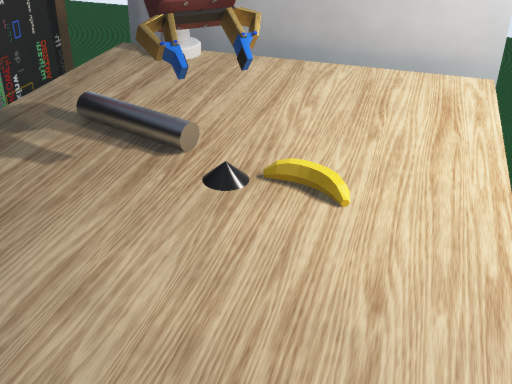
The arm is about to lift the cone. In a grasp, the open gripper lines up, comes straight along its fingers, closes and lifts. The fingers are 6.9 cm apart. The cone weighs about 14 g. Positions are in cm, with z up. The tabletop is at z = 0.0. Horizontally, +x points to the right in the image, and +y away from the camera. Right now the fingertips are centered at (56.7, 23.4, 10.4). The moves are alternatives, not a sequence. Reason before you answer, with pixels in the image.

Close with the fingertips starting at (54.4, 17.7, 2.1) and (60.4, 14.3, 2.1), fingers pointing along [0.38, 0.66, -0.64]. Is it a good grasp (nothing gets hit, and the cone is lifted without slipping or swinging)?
Open fingertips: (193, 158) and (247, 174)
Their height above the table: 2.1 cm
Way in: clear.
Between the pads: nothing. They close 0.5 cm short of it.
Answer: No.

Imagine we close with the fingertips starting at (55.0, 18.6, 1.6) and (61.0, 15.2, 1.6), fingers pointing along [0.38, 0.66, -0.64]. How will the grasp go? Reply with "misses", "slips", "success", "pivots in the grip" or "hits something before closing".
Open fingertips: (199, 159) and (253, 174)
Their height above the table: 1.6 cm
Way in: clear.
The fingers overlap it by 0.7 cm from their tips.
They meet a corner or a slope.
That's too steep for friction to hold.
Answer: slips
